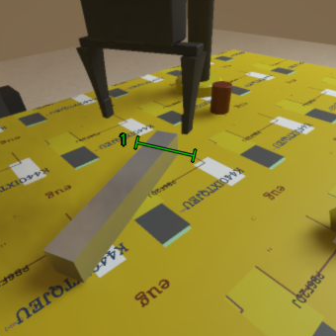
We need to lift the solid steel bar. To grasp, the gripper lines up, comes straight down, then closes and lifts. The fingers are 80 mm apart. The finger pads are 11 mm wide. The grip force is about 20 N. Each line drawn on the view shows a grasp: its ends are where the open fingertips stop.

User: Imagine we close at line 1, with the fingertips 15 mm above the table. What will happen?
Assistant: It swings in the fingers, since they grip too far from its center of mass.
